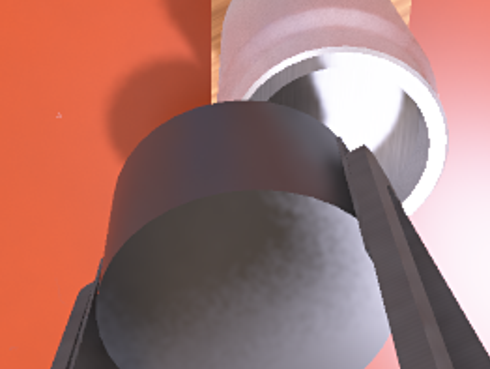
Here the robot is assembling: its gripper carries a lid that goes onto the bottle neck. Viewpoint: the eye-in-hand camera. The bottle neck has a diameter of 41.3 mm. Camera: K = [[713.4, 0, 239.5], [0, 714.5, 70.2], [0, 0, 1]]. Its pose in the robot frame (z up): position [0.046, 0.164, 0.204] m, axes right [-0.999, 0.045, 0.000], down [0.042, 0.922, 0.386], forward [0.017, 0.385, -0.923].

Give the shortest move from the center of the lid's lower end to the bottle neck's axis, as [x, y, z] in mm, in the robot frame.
[-18.6, -9.3, 0.0]
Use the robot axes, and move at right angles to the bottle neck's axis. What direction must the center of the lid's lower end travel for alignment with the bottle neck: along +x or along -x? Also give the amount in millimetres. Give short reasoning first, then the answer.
Move right ≈ 19.3 mm, along [-1.00, -0.08, 0.00]
Move farther from the camera ≈ -7.7 mm, along [-0.08, 1.00, 0.00]
x: 19.3 × -1.0 + -7.7 × -0.08 = -18.7 mm
=> -x, 18.7 mm
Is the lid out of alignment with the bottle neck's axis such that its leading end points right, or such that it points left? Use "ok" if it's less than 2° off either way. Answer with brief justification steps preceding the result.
Leading end at (239, 208)
20 mm back along its center line: (246, 286)
If it were straight, that would be at (239, 279)
The difference has a component of 6.1 px right
At about 6.21 px/mm, that's 6.1 / 6.21 = 1.0 mm
Its tail end leans asin(1.0 / 20) = 3° that way, so its leading end points left
=> Left
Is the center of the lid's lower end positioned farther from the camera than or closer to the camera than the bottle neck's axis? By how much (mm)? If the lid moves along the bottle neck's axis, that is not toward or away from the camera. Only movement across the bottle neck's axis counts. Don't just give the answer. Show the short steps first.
Leading end at (239, 208), bottle neck at (337, 152)
Gap along the axis ≈ 3.2 mm
Pushed straight on, it lands at (239, 199)
Its miss has a component of 35.6 px farther from the camera
Scale that way ≈ 4.62 px/mm
Offset = 35.6 / 4.62 = 7.7 mm
=> Farther, 7.7 mm
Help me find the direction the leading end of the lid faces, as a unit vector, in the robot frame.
[0.06, -0.08, -1.00]
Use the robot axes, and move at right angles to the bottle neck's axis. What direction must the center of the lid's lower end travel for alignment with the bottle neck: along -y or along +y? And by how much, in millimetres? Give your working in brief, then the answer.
Move right ≈ 19.3 mm, along [-1.00, -0.08, 0.00]
Move farther from the camera ≈ -7.7 mm, along [-0.08, 1.00, 0.00]
y: 19.3 × -0.08 + -7.7 × 1.0 = -9.2 mm
=> -y, 9.2 mm
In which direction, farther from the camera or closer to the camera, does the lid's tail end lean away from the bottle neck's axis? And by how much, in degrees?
Farther, 5°
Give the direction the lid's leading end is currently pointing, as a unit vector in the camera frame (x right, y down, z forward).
[-0.06, -0.45, 0.89]
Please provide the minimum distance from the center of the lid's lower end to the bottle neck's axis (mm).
20.8 mm
